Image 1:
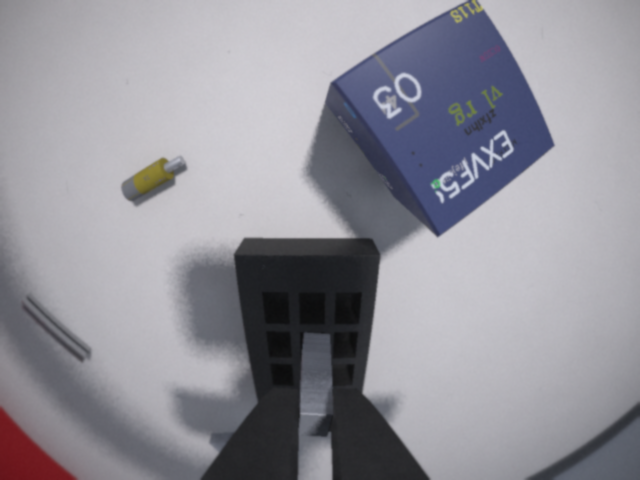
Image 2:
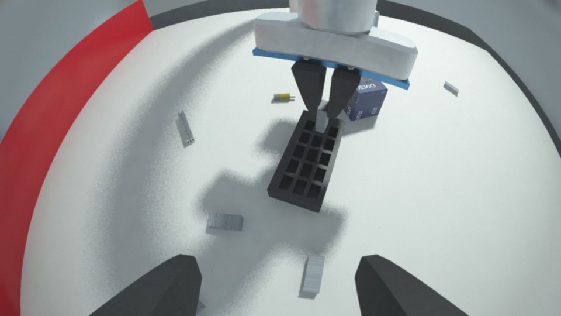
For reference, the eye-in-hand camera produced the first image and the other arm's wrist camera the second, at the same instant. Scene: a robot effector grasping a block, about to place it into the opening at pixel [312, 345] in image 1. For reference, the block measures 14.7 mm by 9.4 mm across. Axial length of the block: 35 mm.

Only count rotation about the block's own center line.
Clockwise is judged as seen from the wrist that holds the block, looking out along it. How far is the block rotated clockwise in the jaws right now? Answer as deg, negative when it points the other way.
5
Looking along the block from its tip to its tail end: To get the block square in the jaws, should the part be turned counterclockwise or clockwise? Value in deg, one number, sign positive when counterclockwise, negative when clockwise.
-5
